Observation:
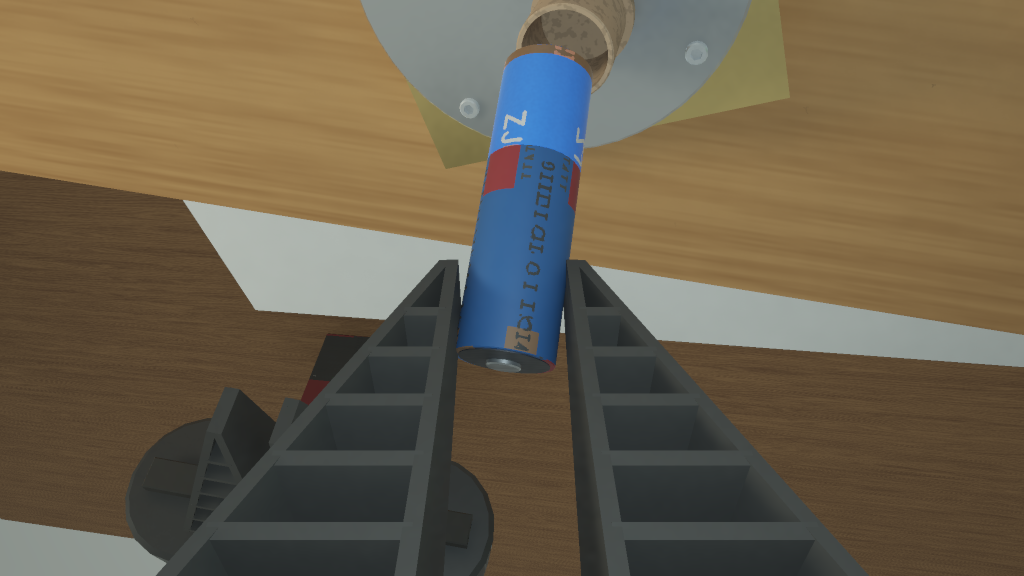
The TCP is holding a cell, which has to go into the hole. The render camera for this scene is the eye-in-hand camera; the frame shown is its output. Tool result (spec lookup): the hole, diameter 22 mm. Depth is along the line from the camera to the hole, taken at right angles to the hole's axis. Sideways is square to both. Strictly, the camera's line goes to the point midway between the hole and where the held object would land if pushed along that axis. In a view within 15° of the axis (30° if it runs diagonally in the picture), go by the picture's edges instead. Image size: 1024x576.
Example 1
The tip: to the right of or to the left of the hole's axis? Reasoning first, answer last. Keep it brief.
Tip at [548, 72], hole at [564, 54]
Gap along the axis ≈ 12.9 mm
Pushed straight in, it lands at [559, 51]
Its miss has a component of 5.8 px to the left
Scale that way ≈ 4.04 px/mm
Offset = 5.8 / 4.04 = 1.4 mm
=> left

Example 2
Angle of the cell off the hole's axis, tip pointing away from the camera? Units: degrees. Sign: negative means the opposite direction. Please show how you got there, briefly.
Tip at [548, 72]
50 mm back along its center line: [518, 270]
If it were straight, that would be at [493, 182]
The difference has a component of 89.3 px further from the camera
At about 4.02 px/mm, that's 89.3 / 4.02 = 22.2 mm
Its back end leans asin(22.2 / 50) = 26° that way, so its tip points nearer to the camera
=> -26

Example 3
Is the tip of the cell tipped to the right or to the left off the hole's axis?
left

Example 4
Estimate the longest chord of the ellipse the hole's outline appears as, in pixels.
89 px

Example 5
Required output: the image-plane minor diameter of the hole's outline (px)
84 px

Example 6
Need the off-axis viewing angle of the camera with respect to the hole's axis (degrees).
24°

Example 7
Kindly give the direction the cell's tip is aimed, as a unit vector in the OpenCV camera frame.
[0.15, -0.94, 0.31]
